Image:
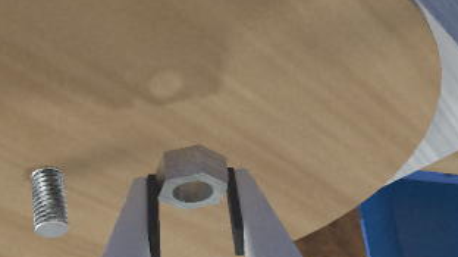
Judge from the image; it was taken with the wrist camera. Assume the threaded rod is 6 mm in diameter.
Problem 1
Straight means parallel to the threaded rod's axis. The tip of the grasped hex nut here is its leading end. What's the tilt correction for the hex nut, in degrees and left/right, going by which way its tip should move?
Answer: 4° left
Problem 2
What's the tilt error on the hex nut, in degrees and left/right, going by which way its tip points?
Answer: 4° right
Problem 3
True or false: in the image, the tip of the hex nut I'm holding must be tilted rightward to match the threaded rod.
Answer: False
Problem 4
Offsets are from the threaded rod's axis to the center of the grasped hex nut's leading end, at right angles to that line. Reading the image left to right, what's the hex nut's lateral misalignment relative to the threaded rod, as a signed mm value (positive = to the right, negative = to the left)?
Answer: +23.3 mm
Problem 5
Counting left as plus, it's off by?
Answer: -23.3 mm
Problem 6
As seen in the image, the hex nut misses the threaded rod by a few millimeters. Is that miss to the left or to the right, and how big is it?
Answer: To the right, 23.3 mm
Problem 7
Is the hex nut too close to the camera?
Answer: Yes.
